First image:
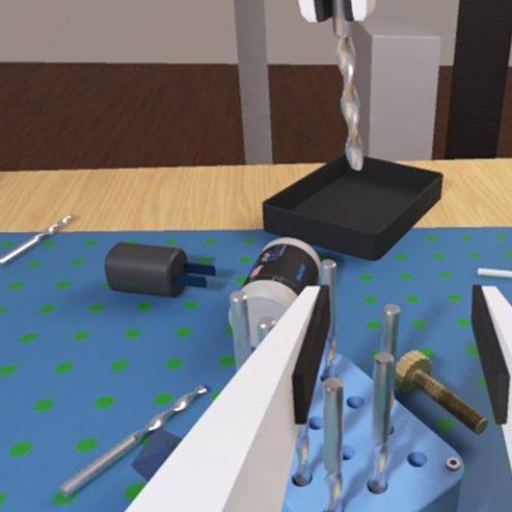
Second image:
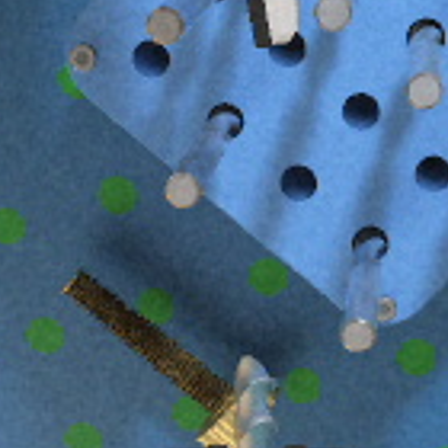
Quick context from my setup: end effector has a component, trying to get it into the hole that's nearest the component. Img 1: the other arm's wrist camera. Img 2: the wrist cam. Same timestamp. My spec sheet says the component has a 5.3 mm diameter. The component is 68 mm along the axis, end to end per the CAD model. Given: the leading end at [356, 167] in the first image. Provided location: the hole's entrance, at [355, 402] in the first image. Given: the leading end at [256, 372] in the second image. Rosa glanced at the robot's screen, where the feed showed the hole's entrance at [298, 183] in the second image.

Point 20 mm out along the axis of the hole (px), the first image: [356, 358]
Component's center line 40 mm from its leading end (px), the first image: [343, 24]
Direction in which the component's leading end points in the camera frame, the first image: [0.05, 0.88, 0.47]
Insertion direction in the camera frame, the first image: [-0.05, 0.88, 0.48]
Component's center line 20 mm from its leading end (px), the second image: [256, 434]
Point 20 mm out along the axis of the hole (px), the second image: [288, 211]
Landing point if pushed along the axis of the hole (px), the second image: [309, 196]
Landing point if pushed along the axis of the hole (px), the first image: [351, 397]
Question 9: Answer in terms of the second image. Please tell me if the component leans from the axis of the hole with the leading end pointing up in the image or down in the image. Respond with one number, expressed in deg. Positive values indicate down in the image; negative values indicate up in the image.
0
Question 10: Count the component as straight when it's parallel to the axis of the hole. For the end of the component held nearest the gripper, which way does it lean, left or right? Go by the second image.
right
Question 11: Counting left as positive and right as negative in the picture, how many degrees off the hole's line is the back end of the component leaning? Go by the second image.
-6°
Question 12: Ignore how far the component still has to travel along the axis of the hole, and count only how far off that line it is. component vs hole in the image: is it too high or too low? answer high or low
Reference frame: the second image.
low
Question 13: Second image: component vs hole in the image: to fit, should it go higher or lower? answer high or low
high
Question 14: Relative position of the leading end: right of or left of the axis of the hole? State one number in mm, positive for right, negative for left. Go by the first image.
-1.4
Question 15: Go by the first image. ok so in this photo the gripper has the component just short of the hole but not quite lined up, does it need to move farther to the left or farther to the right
farther to the right
